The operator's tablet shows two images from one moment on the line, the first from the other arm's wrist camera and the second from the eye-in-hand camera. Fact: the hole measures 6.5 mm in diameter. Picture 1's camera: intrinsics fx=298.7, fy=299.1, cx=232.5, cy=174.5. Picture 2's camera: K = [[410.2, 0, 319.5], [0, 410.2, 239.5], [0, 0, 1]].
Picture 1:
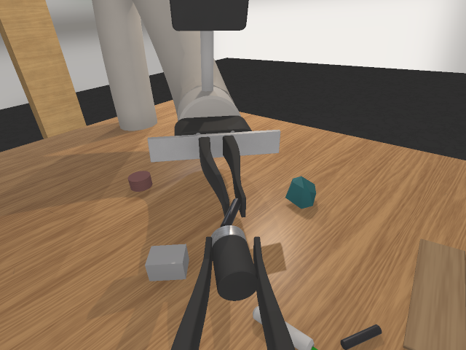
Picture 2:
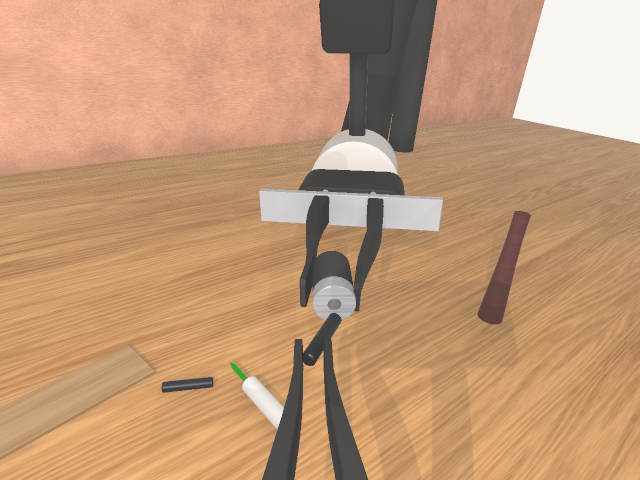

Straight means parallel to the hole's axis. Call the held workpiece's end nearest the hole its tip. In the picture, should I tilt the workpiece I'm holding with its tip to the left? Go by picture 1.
No

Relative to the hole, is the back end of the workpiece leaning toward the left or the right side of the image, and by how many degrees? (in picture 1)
Toward the right side, 25 degrees

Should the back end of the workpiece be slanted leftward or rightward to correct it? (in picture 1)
It should be slanted leftward.
